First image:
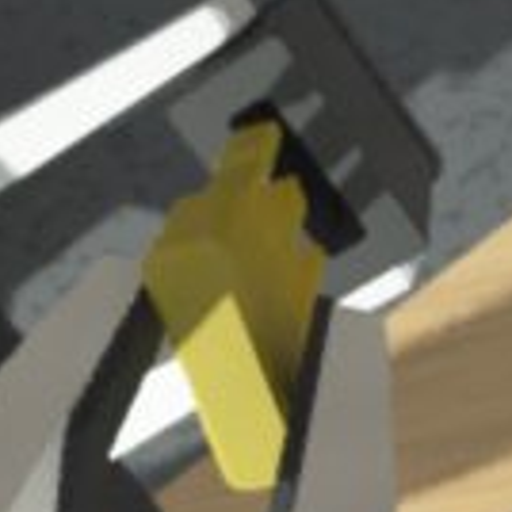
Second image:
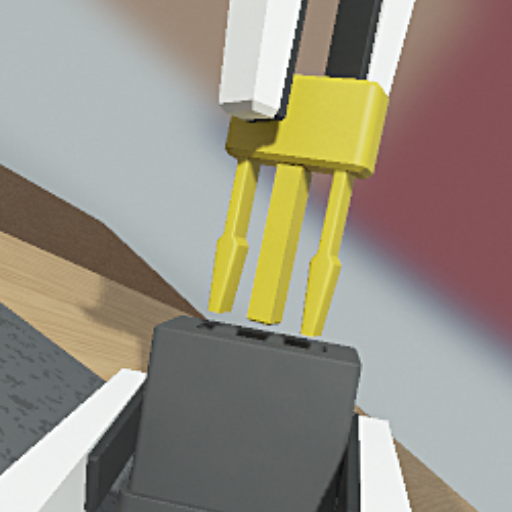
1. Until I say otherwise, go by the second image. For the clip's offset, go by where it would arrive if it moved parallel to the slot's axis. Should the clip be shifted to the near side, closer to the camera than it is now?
No
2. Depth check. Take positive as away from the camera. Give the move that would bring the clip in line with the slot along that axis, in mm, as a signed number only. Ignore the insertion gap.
+2.4
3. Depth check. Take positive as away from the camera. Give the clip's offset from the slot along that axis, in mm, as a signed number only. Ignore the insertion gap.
-2.4
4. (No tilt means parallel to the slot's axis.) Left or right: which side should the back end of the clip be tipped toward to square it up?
Left
